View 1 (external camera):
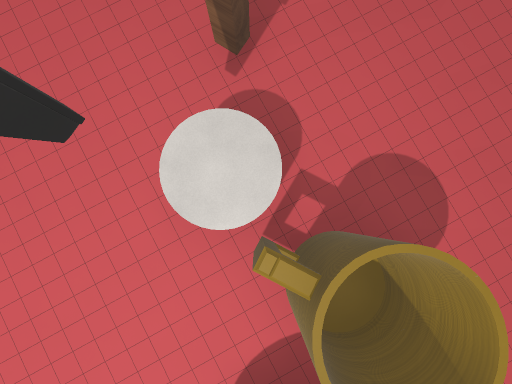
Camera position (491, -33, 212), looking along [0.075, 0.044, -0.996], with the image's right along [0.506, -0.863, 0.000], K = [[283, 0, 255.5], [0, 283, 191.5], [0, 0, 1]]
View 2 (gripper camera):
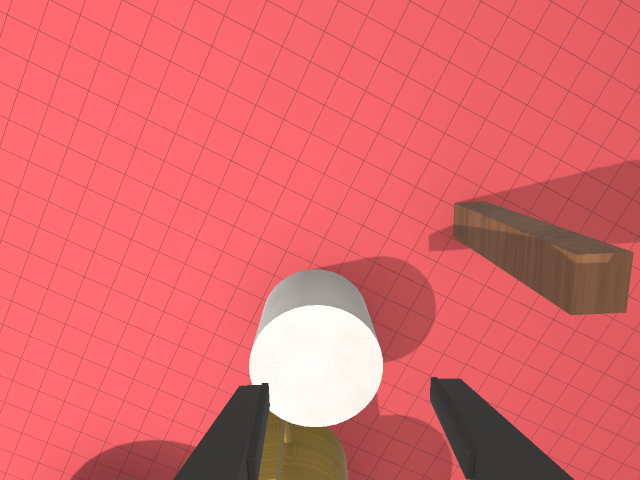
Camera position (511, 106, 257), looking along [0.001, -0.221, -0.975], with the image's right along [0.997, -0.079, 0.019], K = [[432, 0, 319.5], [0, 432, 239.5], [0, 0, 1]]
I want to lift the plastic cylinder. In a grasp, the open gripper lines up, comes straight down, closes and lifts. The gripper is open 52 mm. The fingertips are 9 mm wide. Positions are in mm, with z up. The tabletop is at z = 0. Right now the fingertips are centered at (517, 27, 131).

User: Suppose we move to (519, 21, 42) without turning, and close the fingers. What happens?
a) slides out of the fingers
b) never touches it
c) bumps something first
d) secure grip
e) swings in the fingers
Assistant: c

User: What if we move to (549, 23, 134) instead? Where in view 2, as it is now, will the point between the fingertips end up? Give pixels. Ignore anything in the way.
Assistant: (451, 400)

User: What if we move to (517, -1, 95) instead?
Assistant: (346, 403)

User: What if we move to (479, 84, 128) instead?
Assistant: (214, 228)

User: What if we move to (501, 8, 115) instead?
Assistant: (306, 416)
